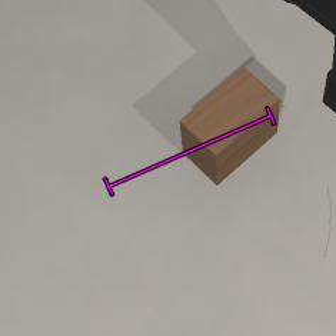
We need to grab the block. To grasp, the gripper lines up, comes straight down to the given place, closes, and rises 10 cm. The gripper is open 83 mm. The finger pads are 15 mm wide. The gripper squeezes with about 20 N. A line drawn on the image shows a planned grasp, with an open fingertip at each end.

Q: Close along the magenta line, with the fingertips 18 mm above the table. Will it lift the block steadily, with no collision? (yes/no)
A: no
